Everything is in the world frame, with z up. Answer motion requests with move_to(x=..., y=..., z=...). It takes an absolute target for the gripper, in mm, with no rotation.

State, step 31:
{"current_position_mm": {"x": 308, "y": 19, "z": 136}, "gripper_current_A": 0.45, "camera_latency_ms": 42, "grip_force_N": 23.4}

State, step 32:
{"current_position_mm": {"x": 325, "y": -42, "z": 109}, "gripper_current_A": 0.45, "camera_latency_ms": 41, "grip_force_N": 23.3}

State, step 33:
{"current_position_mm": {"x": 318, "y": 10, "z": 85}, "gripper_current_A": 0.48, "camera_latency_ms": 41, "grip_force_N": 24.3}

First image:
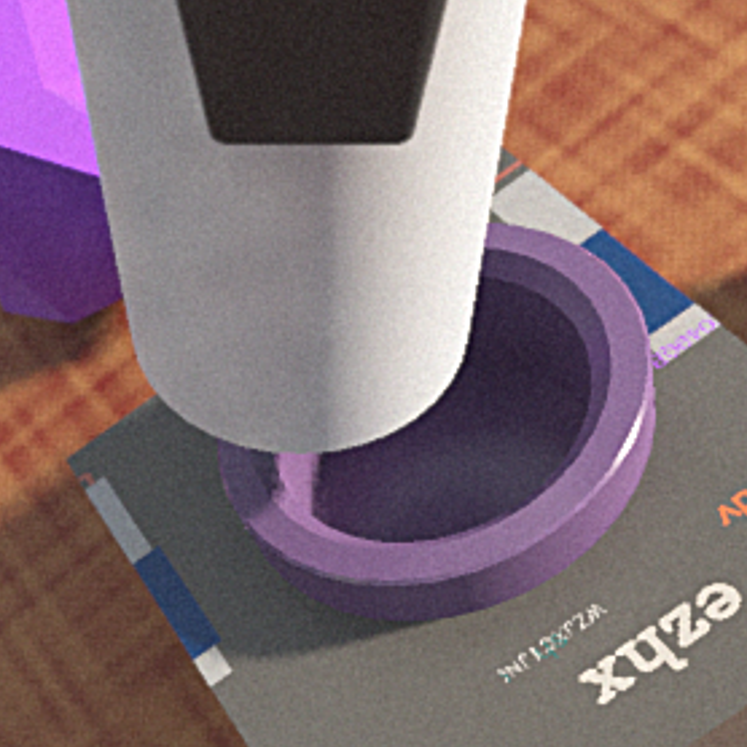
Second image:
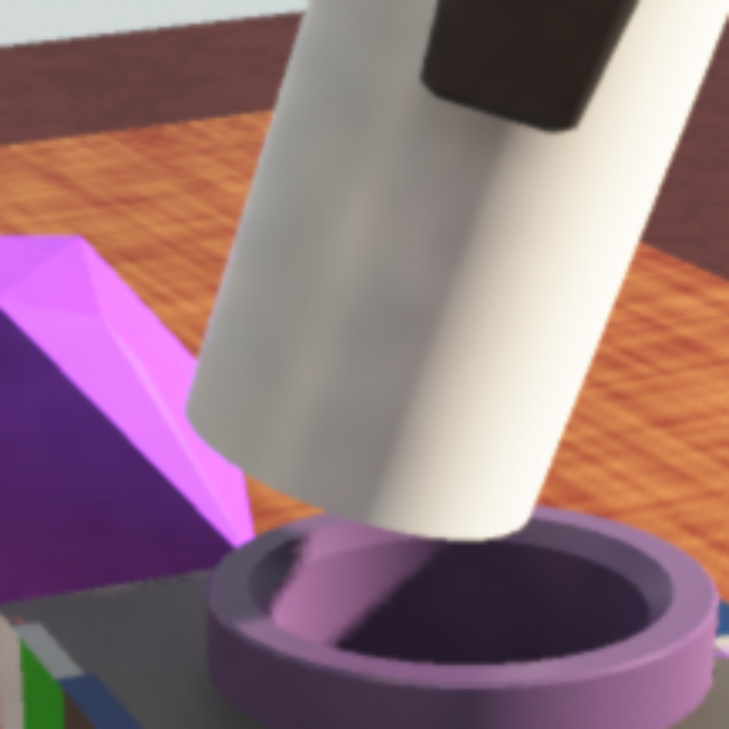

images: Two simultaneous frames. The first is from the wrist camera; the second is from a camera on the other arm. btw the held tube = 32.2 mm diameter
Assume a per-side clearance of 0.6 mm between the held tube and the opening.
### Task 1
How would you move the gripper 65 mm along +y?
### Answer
move_to(x=318, y=75, z=85)
